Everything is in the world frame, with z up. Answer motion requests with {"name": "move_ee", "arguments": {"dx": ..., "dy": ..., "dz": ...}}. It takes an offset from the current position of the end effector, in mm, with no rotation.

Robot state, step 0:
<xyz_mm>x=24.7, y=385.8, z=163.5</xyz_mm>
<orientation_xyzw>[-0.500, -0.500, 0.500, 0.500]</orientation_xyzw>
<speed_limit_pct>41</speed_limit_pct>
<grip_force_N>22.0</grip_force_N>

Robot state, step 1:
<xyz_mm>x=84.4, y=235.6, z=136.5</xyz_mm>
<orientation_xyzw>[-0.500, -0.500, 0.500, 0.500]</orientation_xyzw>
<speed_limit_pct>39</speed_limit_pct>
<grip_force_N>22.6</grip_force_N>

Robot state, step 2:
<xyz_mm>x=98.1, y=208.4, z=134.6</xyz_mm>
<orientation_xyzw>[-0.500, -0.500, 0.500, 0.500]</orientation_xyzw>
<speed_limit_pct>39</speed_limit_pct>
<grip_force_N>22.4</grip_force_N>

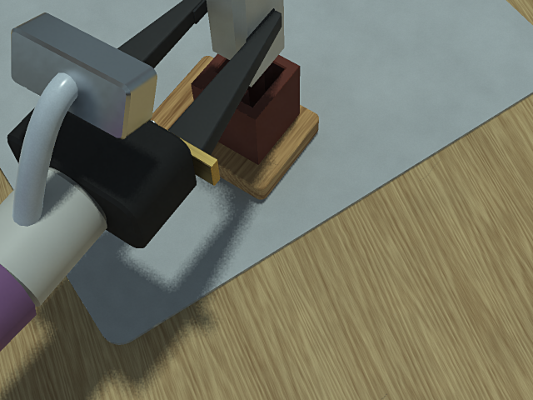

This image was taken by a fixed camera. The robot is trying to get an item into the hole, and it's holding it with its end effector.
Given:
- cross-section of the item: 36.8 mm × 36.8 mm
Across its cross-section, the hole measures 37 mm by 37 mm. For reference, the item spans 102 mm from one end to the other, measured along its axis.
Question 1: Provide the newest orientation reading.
[-0.500, -0.500, 0.500, 0.500]
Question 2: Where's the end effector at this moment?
x=98.1, y=208.4, z=134.6
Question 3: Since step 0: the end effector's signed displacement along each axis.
x=73.4, y=-177.4, z=-28.9
